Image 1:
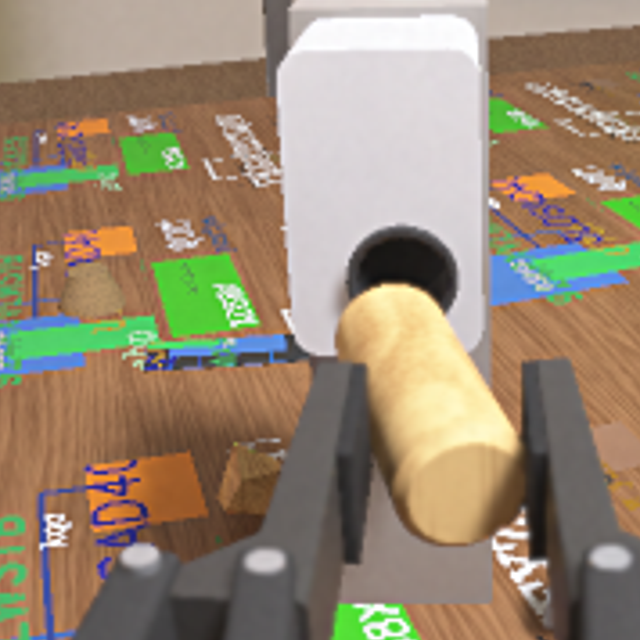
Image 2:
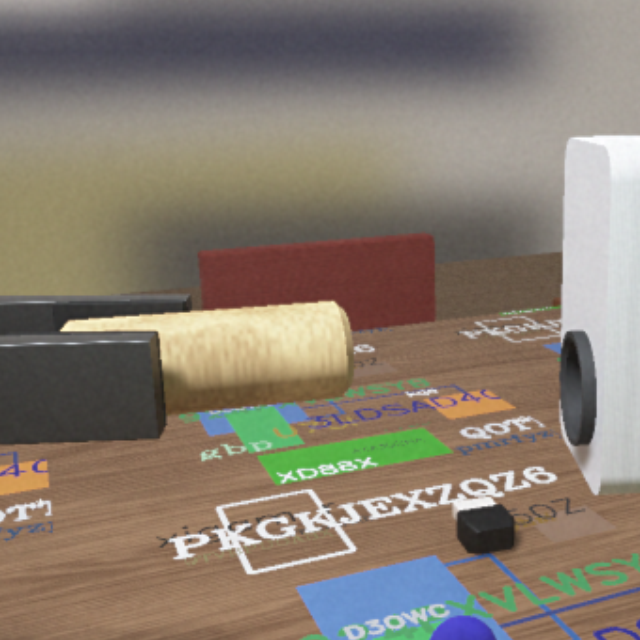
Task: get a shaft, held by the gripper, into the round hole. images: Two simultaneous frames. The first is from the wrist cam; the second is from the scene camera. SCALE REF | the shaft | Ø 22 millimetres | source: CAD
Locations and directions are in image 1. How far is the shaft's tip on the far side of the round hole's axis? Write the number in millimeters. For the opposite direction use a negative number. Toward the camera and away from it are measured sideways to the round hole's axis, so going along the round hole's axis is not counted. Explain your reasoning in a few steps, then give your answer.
Image 1: tip at [388, 333], round hole at [402, 282]
Image 2: tip at [345, 348], round hole at [570, 388]
Let g be the gap along the axis, d the offset away from image 1's camera, and s the offset to the right in image 1
s ≈ -1.5 mm
In image 1 it looks 10.2 mm out along the axis: 0.39 g + 0.92 d + 0.01 s = 10.2
In image 2 it looks 50.8 mm out along the axis: 0.98 g + 0.09 d - 0.18 s = 50.8
Solving: g = 52.6 mm, d = -11.2 mm
Answer: -11.2
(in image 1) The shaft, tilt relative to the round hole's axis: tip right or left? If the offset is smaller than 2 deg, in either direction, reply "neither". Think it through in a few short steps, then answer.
Tip at [388, 333]
50 mm back along its center line: [451, 461]
If it were straight, that would be at [371, 470]
The difference has a component of 78.6 px right
At about 6.42 px/mm, that's 78.6 / 6.42 = 12.2 mm
Its rear end leans asin(12.2 / 50) = 14° that way, so its tip points left
Answer: left
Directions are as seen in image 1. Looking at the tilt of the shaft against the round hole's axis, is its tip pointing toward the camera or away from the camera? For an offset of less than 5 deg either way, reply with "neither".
neither
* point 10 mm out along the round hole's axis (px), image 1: [400, 299]
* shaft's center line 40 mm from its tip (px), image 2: [163, 365]
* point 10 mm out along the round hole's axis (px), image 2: [528, 389]
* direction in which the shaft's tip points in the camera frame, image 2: [0.95, -0.09, 0.30]
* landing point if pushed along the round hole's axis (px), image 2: [571, 341]
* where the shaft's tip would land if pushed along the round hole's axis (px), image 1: [401, 237]
